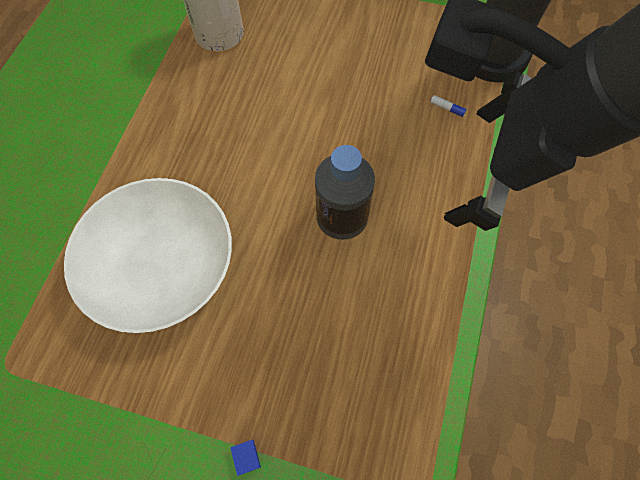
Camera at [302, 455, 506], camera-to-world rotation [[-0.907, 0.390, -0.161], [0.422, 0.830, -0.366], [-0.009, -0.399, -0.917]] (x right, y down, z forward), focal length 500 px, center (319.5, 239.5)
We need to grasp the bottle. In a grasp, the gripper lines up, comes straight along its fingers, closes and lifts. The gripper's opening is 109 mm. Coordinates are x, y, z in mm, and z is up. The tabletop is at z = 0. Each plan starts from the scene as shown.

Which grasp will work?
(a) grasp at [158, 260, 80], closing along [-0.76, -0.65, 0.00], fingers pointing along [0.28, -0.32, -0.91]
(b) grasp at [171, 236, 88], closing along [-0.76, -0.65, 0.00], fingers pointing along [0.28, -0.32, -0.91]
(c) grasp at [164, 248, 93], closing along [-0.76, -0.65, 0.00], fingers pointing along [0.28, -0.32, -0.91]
(b)

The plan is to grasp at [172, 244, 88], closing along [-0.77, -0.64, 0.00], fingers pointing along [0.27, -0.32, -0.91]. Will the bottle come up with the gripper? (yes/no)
yes

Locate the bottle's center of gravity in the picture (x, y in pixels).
[343, 194]
